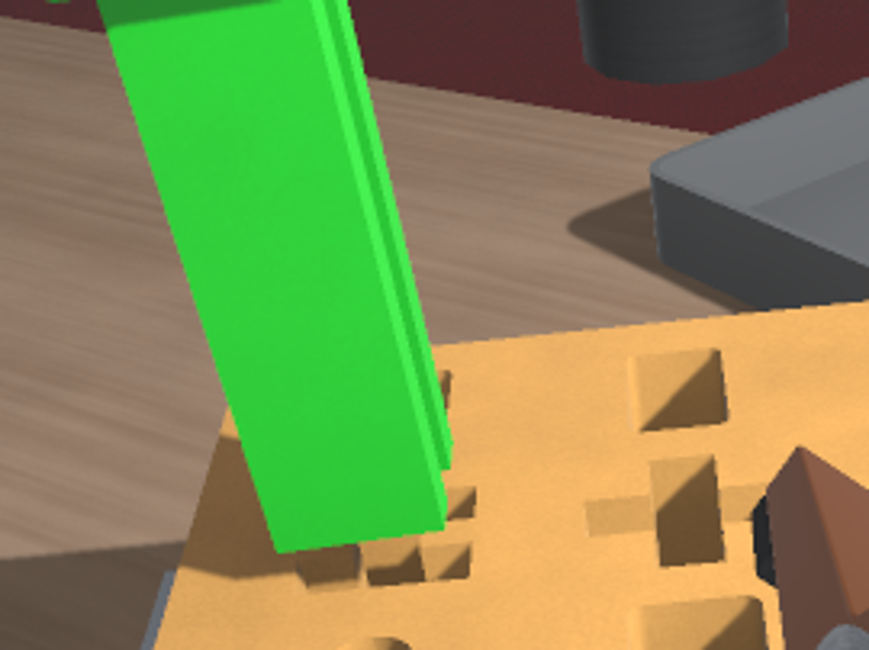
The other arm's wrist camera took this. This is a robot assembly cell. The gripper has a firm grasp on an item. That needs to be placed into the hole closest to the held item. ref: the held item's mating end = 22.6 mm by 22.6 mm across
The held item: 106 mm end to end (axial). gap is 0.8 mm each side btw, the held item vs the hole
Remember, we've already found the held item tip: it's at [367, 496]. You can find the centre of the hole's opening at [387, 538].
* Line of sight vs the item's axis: 60 degrees
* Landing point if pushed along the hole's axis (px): [377, 540]
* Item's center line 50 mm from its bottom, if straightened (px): [286, 136]
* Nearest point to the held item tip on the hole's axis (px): [377, 494]

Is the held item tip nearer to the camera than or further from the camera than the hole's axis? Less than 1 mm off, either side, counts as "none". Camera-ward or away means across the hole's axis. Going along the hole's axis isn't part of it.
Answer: none

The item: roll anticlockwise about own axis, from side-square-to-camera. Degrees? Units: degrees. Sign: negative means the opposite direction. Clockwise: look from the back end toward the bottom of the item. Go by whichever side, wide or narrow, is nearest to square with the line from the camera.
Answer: -13

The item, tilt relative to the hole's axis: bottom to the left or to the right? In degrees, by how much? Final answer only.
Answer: Right, 3 degrees

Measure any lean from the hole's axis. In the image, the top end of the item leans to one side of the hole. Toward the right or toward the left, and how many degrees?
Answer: Toward the left, 3°

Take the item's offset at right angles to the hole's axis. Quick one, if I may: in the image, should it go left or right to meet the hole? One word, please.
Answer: right

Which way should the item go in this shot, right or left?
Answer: It should go right.

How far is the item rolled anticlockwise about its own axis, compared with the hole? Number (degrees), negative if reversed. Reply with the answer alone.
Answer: 0
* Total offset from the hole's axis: 1.3 mm
